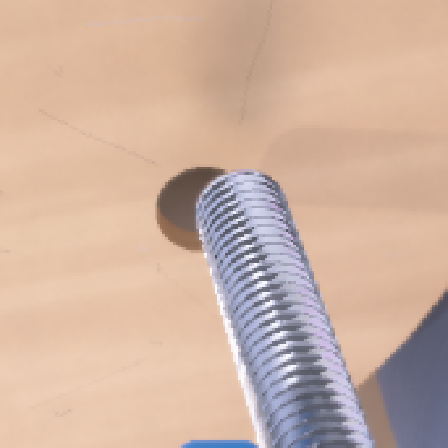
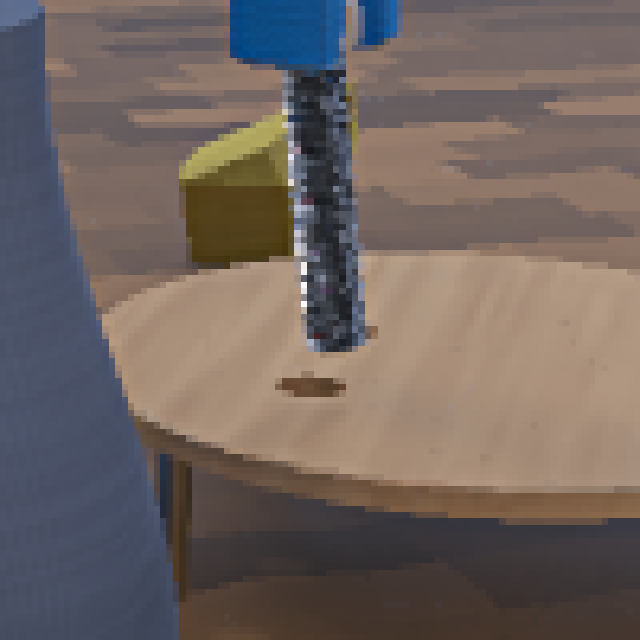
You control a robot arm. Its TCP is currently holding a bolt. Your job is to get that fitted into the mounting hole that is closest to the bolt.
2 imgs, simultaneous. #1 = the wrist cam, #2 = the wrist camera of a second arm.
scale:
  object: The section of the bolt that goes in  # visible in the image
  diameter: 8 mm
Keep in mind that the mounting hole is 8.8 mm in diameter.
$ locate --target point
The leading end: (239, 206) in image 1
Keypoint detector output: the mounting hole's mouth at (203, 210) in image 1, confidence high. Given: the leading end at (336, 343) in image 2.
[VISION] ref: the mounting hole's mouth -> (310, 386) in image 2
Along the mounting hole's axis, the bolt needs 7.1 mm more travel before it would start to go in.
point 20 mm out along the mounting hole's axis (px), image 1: (215, 328)
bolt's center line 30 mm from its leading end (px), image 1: (313, 435)
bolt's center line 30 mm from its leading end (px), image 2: (316, 115)
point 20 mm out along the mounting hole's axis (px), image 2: (317, 235)
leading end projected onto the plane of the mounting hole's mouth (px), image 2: (334, 397)
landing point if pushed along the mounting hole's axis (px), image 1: (234, 168)
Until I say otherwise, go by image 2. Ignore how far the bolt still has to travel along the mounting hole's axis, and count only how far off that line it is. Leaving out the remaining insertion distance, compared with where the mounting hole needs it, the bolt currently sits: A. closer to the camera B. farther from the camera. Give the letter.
A
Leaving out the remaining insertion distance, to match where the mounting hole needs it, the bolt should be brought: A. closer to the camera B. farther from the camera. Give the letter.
B
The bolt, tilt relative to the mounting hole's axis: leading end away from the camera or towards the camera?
away
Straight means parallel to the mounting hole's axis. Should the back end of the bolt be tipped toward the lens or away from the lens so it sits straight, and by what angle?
Away from the lens, 4°
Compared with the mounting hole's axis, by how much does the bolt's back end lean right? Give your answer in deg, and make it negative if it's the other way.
-7
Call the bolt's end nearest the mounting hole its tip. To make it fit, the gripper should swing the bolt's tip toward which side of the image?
Left
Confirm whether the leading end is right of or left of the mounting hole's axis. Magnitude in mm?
right, 3.0 mm
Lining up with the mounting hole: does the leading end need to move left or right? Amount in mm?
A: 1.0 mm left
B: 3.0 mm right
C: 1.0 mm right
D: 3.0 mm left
D
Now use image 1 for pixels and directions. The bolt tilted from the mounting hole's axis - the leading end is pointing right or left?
left
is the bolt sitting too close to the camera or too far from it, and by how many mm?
too close to the camera, 3.8 mm
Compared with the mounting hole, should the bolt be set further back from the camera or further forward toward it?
Further back
